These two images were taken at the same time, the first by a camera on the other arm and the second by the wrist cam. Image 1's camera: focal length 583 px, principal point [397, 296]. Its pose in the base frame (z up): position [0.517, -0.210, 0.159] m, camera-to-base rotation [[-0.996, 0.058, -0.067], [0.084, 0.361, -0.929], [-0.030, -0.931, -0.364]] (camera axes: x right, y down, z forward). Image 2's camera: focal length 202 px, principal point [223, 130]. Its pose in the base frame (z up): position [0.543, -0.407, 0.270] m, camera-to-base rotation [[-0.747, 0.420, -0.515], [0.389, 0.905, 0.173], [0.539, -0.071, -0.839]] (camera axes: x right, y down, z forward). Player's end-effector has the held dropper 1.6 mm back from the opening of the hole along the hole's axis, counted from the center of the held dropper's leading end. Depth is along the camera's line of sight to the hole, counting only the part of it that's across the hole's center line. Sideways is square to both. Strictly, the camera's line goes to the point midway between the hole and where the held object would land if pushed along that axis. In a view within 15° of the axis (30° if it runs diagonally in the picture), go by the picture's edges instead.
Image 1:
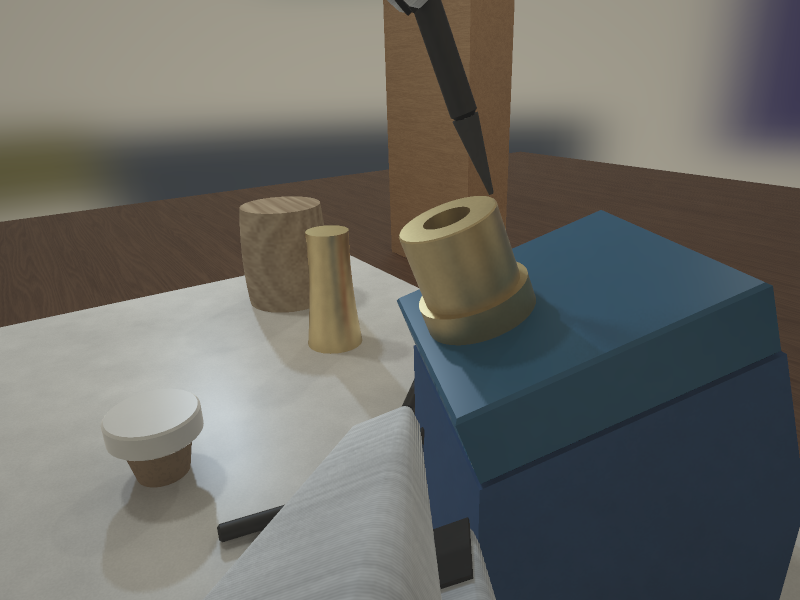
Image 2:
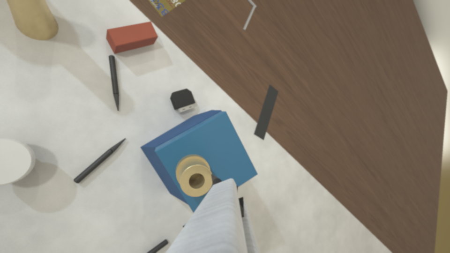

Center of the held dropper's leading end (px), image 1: [491, 193]
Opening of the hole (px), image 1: [446, 217]
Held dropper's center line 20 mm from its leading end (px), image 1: [464, 115]
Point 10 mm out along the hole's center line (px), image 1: [432, 181]
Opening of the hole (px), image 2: [196, 181]
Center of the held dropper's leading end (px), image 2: [211, 174]
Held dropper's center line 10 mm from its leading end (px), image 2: [214, 178]
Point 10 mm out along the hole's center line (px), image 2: [198, 185]
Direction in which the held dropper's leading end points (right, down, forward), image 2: [-0.24, -0.06, 0.97]
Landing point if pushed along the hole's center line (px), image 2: [211, 174]
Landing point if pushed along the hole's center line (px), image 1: [493, 199]
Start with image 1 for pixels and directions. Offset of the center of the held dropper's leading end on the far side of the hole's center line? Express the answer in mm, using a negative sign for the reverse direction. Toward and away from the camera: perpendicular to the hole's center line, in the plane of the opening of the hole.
0.9
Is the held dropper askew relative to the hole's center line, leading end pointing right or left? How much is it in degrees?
1° right
